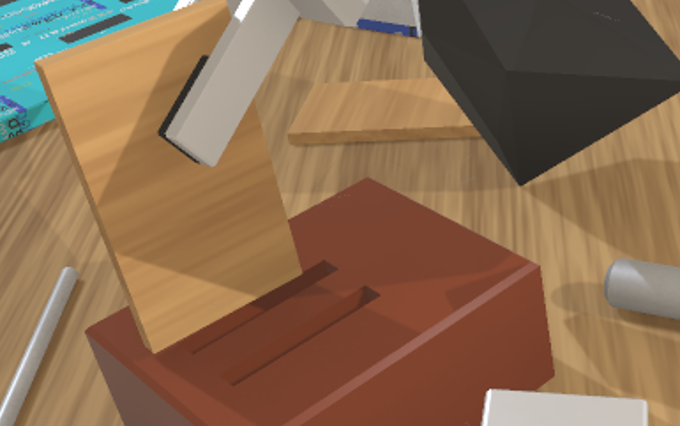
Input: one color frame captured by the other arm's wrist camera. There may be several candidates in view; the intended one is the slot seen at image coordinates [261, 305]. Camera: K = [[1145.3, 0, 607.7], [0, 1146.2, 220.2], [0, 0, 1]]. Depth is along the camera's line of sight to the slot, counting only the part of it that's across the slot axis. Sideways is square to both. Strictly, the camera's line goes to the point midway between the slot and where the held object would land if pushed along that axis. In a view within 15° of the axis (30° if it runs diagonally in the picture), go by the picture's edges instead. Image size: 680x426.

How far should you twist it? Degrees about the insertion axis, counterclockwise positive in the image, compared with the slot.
+3
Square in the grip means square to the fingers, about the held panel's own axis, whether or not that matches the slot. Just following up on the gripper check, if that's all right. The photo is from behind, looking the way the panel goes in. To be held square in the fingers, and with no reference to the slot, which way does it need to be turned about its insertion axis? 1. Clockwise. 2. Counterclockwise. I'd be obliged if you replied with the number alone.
2
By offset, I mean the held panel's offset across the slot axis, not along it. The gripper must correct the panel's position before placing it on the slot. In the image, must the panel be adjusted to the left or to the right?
To the right
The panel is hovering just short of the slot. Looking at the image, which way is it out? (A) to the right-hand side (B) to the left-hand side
B
